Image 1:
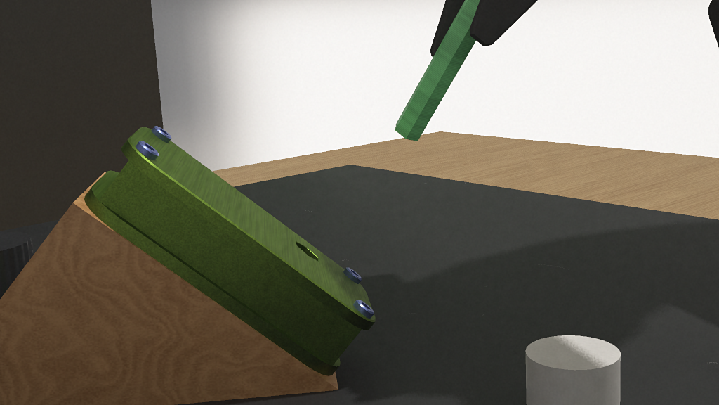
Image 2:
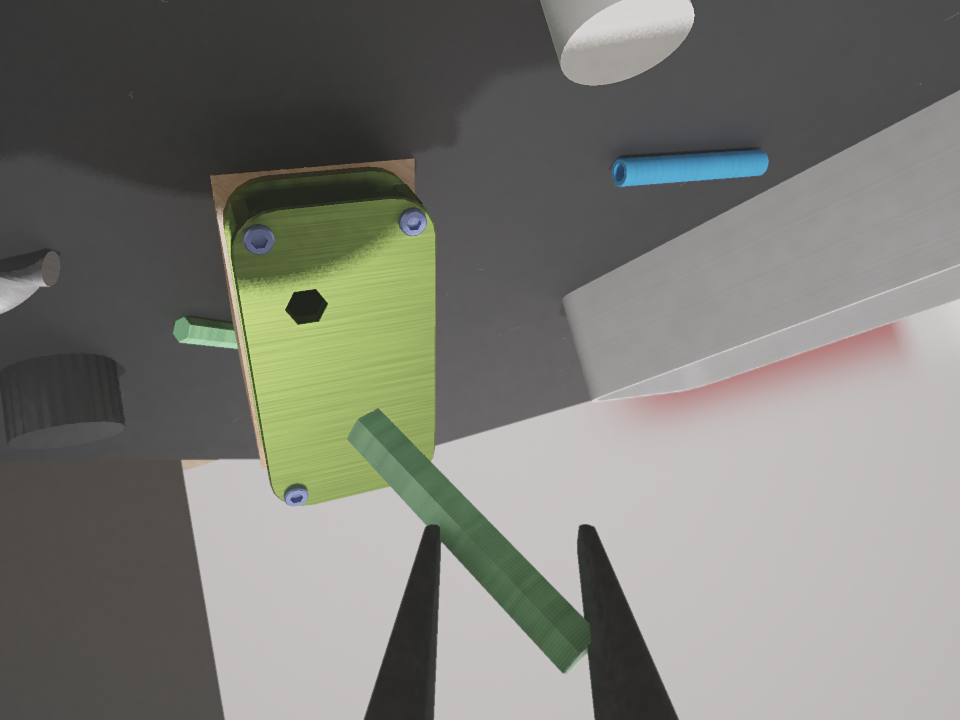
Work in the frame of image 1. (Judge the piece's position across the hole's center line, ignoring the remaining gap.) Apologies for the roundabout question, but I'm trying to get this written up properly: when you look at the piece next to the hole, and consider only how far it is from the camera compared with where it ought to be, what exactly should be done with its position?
Move it farther from the camera

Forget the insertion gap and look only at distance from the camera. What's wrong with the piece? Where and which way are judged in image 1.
Too close to the camera.

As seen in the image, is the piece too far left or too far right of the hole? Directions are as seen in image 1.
Too far right

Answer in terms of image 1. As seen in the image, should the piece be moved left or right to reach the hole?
Left

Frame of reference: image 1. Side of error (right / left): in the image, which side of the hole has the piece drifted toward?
Right

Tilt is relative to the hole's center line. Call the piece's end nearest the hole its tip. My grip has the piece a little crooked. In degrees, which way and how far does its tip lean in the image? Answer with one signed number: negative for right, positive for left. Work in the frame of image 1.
-8°

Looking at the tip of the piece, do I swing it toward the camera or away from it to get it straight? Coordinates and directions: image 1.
Toward

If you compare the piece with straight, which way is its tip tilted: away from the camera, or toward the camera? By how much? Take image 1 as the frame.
Away from the camera, 25 degrees
